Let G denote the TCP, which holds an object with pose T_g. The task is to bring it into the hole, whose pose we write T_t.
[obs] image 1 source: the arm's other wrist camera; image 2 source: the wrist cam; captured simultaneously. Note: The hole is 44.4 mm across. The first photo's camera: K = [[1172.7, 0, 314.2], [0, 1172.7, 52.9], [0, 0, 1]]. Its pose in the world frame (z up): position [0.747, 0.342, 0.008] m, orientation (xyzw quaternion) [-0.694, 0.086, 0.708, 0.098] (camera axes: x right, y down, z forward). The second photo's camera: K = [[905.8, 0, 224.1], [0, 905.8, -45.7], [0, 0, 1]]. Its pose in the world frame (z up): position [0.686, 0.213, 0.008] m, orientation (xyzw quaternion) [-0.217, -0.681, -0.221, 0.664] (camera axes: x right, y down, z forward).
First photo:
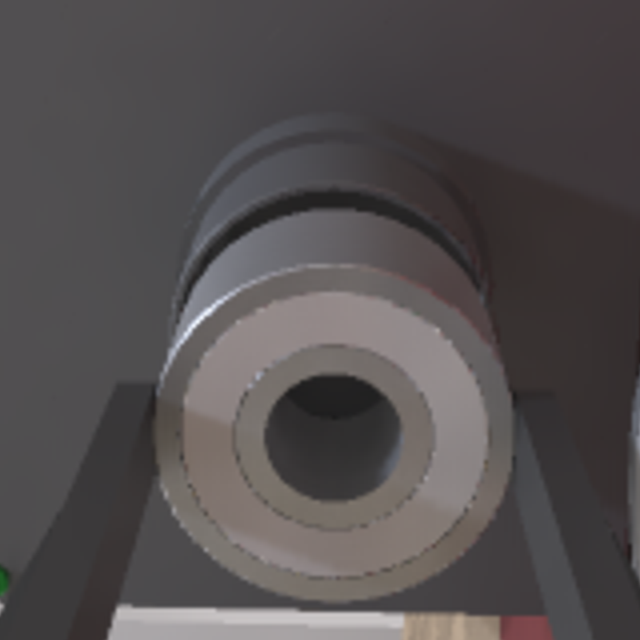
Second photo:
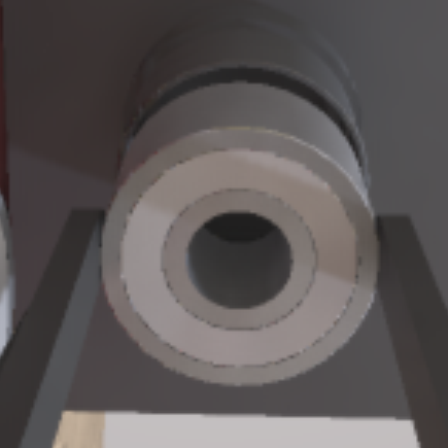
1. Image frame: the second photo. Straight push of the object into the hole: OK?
Yes. It's lined up and straight, so slide it straight in.
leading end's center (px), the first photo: [334, 362]
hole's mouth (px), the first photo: [333, 340]
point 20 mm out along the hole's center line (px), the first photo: [331, 407]
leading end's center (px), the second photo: [239, 199]
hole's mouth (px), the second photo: [241, 182]
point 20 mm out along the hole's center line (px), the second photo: [241, 235]
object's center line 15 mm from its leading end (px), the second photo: [239, 242]
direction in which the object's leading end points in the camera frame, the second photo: [0.02, -0.19, 0.98]
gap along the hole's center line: 7.2 mm
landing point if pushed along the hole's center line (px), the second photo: [240, 182]
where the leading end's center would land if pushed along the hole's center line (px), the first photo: [335, 340]
